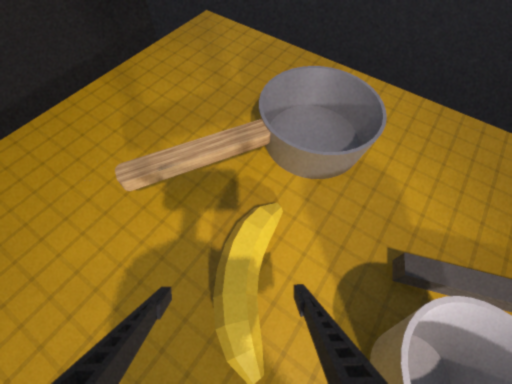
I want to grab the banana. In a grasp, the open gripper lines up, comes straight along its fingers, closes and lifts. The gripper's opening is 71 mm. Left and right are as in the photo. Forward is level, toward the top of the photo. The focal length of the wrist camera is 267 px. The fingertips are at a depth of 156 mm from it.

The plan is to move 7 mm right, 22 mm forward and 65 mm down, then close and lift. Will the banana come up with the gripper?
Yes.

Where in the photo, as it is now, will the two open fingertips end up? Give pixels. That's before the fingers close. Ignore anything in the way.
[204, 279] and [289, 278]
